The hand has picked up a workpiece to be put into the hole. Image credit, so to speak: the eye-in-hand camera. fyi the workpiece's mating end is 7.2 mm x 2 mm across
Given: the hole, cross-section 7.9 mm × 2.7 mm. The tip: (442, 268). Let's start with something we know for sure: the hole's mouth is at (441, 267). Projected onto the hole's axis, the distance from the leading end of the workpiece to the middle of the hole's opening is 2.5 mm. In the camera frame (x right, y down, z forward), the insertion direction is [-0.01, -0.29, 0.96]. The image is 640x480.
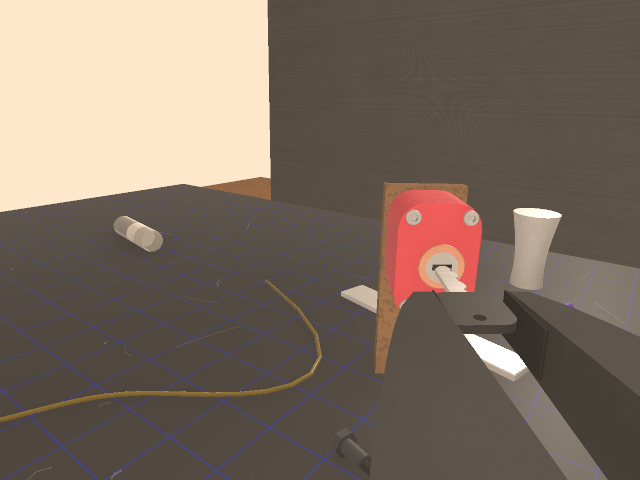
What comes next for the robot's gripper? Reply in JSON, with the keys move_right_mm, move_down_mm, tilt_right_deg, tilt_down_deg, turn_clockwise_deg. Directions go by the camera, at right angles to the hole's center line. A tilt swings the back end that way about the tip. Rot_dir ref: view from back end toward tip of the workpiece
{"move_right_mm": 0.7, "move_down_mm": 0.7, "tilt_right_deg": -1, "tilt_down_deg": -2, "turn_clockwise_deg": 1}
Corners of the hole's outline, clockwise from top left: (432, 264), (452, 264), (451, 270), (431, 270)
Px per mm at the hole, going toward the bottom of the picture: 2.3
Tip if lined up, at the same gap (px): (443, 269)
